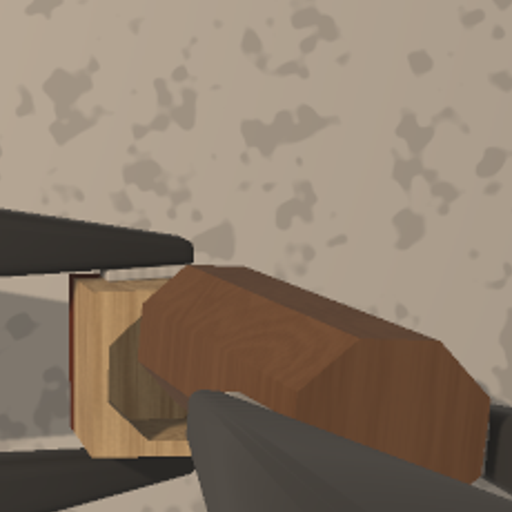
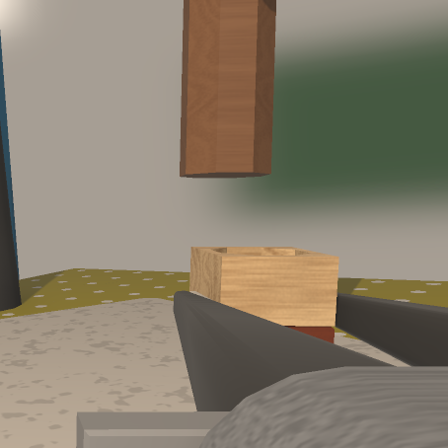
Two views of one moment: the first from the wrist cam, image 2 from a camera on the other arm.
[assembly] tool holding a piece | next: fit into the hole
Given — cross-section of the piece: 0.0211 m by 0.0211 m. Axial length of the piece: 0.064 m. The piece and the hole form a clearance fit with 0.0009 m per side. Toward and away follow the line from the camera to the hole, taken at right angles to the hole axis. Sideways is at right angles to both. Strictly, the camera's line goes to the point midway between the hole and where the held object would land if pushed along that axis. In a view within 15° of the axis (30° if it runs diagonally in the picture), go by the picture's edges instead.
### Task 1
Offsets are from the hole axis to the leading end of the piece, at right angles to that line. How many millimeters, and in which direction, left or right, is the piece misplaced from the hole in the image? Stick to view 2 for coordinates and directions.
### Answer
9.5 mm, left
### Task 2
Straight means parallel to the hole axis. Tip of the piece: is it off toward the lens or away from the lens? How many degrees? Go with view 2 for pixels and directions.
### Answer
Toward the lens, 3°
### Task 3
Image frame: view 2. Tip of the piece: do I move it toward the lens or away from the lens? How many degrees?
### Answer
Away from the lens, 3°
